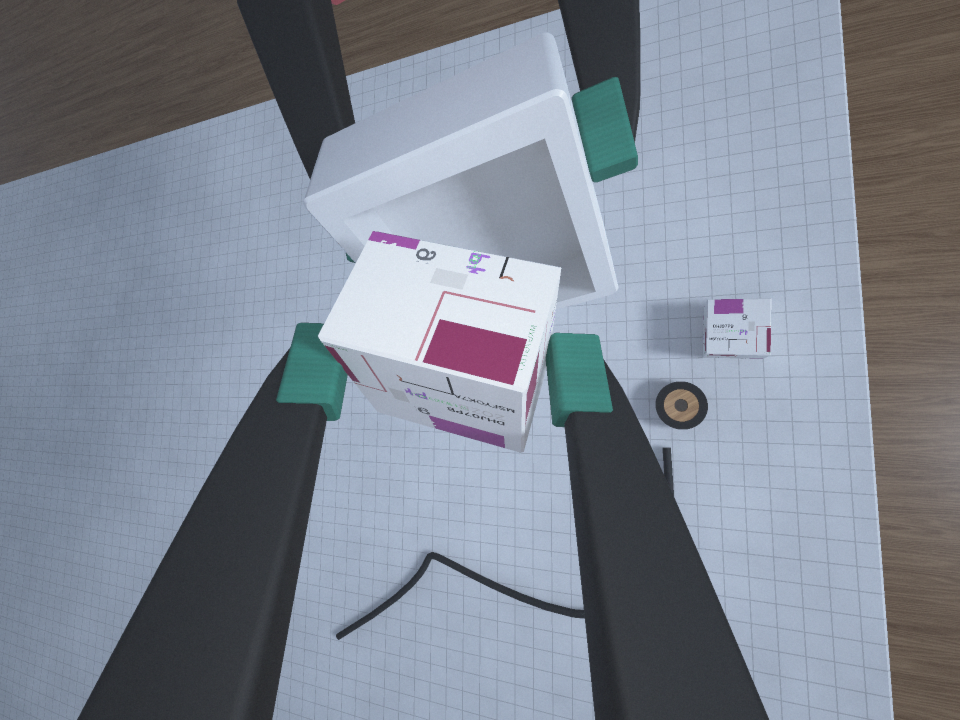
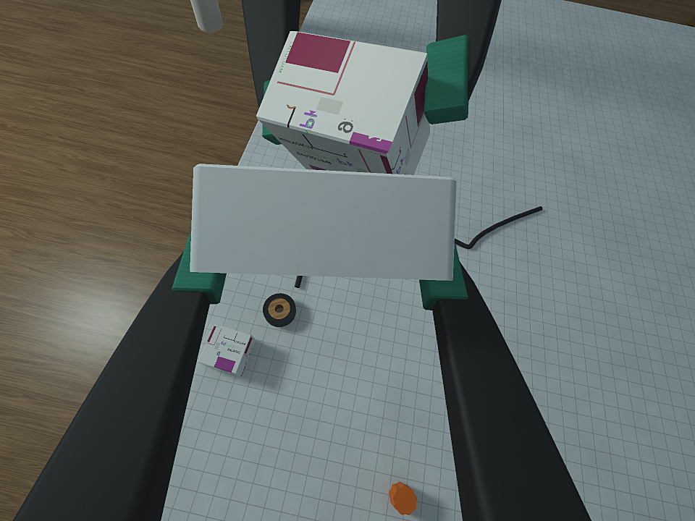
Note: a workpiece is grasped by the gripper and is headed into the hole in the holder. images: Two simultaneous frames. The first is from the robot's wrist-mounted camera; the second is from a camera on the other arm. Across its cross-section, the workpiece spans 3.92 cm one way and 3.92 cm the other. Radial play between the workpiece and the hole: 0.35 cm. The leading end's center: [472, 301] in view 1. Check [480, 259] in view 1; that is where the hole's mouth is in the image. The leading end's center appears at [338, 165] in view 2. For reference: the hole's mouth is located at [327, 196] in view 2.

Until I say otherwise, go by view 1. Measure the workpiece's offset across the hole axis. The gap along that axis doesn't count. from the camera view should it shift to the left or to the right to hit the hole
to the right
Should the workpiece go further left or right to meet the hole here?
right
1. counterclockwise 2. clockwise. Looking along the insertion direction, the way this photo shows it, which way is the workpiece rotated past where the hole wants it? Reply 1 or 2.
2
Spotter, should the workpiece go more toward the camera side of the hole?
Yes
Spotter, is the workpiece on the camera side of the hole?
No
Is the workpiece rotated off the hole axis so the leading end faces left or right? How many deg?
Right, 18°
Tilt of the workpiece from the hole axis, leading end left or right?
Right
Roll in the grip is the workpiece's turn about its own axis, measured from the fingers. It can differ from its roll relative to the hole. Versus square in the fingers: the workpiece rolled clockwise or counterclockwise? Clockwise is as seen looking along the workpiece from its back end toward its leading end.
Counterclockwise
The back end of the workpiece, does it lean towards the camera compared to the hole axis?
No
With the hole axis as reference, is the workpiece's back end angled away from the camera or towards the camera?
Away
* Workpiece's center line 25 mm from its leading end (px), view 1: [437, 397]
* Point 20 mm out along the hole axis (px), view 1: [481, 324]
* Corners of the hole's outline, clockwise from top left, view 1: [342, 219], [544, 138], [595, 291], [440, 334]
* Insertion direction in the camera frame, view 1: [0.00, -0.83, 0.55]
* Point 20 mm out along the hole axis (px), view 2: [329, 130]
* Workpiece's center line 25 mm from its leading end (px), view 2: [367, 91]
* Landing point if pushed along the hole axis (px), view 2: [337, 198]
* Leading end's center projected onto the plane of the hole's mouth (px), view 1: [472, 269]
